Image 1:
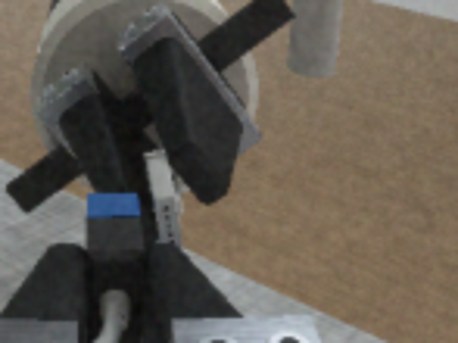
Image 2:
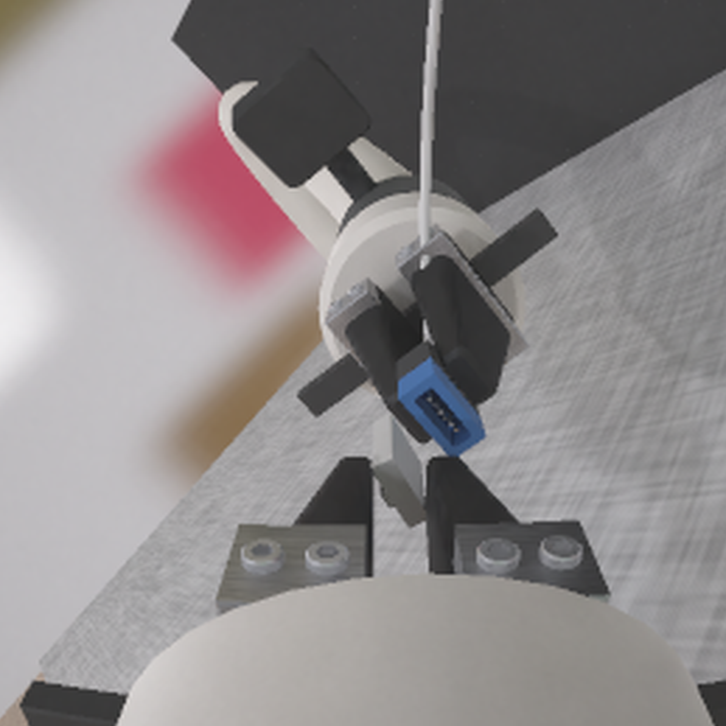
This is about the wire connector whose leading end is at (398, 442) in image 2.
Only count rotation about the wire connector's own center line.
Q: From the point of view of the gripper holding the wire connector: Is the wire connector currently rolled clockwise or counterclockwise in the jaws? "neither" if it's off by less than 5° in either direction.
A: Counterclockwise

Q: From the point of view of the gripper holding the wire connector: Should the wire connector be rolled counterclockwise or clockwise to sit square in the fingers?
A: Clockwise

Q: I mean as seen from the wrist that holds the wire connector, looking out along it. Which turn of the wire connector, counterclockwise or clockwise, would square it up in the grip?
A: Clockwise
